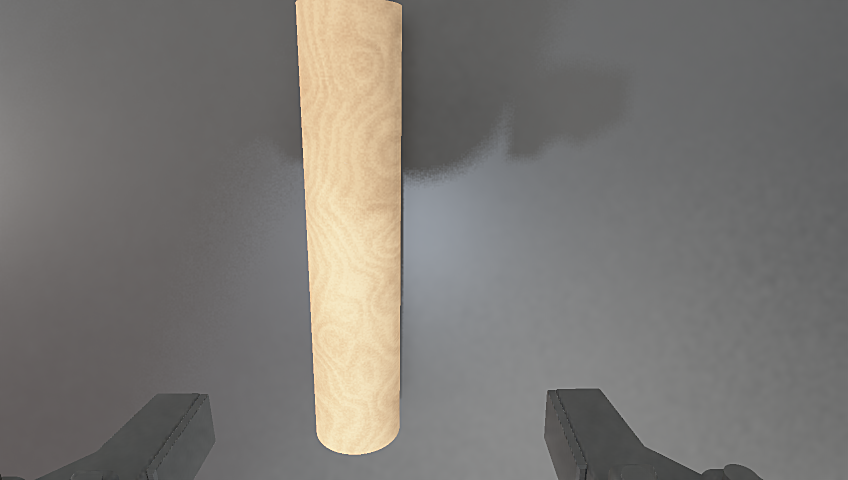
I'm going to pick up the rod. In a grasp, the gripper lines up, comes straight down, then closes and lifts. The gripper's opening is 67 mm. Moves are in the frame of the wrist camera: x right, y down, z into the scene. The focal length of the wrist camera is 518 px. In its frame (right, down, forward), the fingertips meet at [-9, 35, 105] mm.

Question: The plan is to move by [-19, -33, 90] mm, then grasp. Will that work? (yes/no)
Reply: no
